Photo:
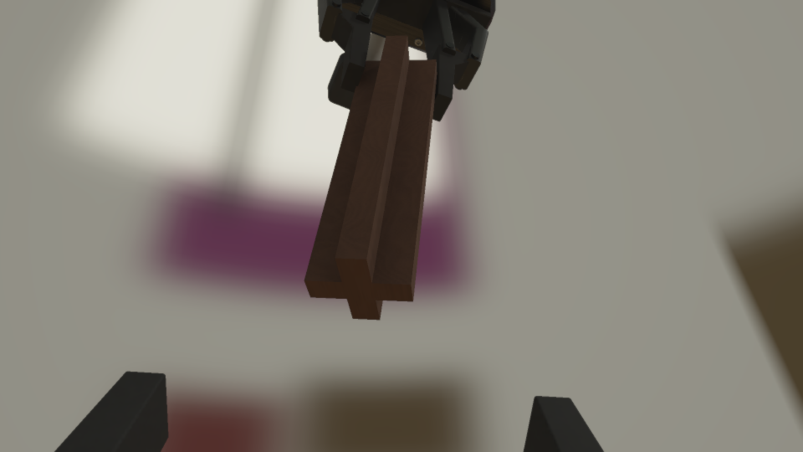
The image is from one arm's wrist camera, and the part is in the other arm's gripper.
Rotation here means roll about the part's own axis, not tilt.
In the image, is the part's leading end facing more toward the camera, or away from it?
Toward
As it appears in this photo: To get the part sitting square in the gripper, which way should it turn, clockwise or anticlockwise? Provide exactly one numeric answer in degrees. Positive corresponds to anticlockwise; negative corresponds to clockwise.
-25
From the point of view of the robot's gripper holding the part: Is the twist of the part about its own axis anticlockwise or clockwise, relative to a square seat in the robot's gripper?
Clockwise
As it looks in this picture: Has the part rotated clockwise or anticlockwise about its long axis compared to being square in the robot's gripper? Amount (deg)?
25 degrees anticlockwise
